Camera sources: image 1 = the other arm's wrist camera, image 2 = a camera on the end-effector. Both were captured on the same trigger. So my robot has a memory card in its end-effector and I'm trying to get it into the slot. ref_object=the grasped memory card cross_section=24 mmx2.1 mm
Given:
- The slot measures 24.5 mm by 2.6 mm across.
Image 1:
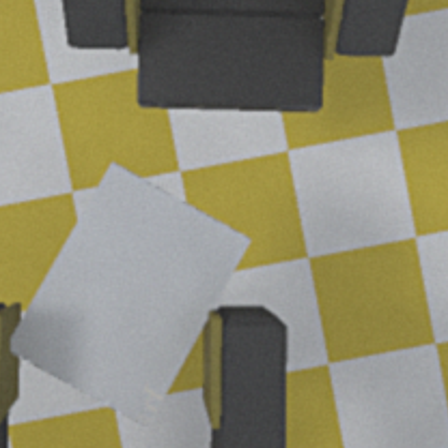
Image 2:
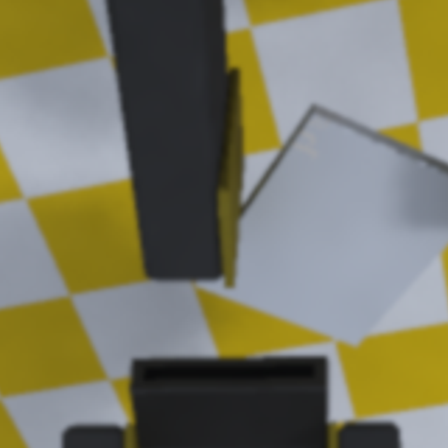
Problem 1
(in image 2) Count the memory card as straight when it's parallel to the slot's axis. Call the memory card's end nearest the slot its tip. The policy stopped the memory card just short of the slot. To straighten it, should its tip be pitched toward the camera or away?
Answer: Its tip should be pitched toward the camera.
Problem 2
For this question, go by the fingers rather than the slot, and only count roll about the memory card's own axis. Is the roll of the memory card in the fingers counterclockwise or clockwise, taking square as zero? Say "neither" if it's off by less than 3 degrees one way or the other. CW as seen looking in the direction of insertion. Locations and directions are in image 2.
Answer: neither
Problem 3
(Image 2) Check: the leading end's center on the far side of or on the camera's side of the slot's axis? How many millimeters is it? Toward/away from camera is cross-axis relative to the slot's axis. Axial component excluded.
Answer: camera's side, 2 mm
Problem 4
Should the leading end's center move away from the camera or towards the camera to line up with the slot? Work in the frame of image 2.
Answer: away
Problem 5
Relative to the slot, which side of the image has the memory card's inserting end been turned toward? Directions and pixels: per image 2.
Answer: Left
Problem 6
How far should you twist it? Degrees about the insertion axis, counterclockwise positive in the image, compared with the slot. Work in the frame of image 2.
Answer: +2.9
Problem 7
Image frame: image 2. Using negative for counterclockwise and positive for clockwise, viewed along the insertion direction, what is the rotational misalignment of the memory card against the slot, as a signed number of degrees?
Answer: +2.9°
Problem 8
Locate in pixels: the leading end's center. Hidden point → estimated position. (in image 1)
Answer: (181, 200)
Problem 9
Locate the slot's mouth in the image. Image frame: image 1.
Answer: (229, 108)
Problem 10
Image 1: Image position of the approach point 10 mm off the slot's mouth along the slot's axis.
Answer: (227, 172)
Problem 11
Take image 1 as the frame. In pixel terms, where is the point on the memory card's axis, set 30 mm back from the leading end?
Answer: (83, 375)
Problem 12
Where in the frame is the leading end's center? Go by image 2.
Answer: (277, 311)
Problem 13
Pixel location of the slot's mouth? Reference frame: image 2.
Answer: (229, 372)
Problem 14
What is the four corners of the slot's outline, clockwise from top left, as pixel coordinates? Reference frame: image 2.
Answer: (144, 366), (315, 364), (315, 378), (143, 380)
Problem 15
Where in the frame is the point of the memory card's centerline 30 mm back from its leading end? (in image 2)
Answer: (396, 160)
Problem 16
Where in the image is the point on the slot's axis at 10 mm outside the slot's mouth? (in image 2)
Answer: (226, 325)
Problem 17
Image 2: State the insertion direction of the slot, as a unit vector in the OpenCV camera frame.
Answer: [0.00, 0.60, 0.80]
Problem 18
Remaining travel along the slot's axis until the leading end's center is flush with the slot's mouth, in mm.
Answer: 15 mm
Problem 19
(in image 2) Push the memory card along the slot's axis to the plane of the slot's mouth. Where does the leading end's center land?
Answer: (277, 381)
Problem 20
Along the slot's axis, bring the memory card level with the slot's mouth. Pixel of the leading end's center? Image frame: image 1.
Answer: (184, 105)
